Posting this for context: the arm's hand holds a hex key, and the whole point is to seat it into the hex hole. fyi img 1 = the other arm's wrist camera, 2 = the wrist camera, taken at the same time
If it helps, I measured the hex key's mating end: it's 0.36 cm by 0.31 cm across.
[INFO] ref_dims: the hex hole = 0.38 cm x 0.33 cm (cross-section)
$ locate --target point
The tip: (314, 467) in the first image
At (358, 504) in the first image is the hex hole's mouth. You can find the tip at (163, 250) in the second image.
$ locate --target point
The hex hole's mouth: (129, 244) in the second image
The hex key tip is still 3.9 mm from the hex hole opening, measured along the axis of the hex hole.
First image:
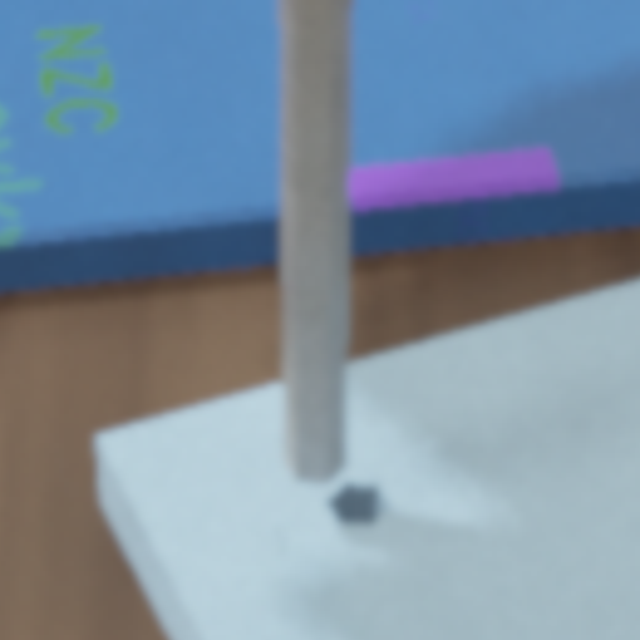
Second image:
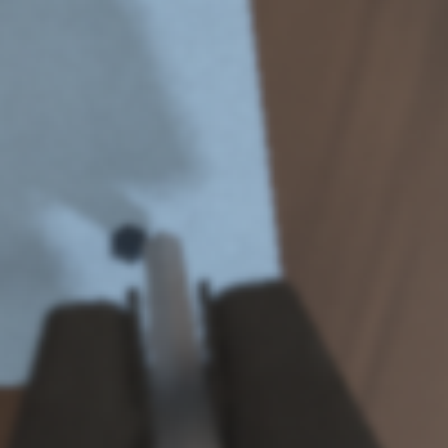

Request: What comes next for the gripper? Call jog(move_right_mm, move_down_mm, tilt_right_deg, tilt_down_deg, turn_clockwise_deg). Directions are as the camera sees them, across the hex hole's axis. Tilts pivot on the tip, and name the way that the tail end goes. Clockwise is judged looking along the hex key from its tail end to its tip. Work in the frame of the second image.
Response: jog(-2.7, 0.2, 0, -1, 0)
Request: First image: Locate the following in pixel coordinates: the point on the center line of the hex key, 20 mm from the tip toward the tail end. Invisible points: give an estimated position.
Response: (315, 179)
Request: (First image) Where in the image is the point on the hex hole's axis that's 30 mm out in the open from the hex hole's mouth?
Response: (370, 69)
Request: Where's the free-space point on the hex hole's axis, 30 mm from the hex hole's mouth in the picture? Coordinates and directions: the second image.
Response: (129, 323)
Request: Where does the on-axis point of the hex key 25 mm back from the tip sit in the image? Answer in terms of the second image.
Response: (171, 320)
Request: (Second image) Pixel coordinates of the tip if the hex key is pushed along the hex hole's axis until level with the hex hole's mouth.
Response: (162, 241)
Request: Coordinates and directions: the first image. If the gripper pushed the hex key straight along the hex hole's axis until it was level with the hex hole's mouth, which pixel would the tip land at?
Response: (314, 516)
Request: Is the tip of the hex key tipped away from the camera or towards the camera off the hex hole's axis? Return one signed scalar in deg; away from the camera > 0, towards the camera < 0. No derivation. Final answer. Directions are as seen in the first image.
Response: -1
